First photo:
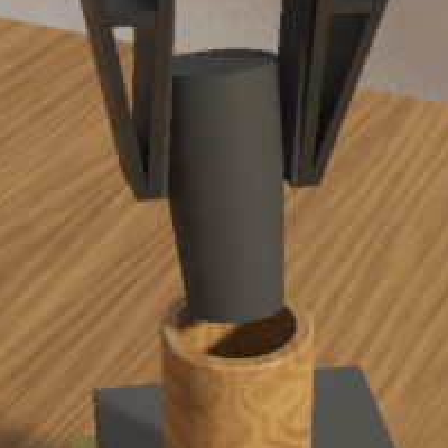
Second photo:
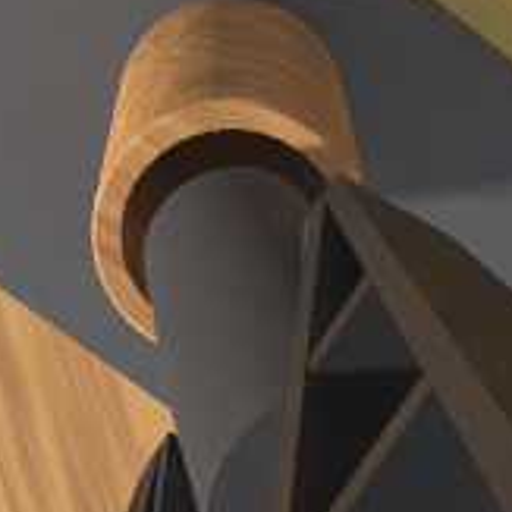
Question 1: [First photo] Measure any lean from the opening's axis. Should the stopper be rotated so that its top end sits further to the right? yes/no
yes
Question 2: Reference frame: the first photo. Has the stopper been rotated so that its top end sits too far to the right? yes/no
no
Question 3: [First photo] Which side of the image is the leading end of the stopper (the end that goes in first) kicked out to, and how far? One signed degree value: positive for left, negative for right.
-4°
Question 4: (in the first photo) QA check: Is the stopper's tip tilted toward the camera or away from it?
The tip is tilted 12° toward the camera.
